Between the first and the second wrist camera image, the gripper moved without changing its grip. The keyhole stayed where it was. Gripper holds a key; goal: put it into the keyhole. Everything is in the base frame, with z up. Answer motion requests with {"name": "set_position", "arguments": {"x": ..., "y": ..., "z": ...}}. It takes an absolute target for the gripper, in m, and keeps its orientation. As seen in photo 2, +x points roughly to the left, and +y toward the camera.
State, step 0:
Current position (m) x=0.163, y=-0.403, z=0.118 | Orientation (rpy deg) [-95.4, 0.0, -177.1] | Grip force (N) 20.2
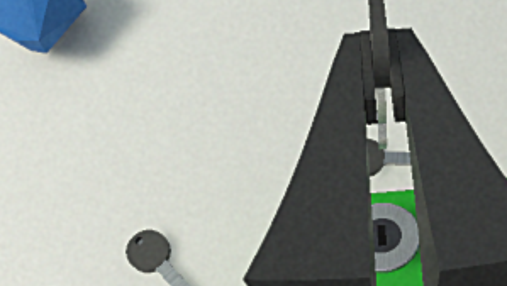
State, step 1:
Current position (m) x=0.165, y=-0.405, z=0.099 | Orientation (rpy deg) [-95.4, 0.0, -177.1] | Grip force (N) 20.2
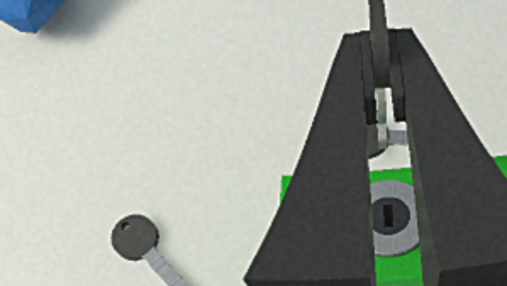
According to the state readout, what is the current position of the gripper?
x=0.165, y=-0.405, z=0.099
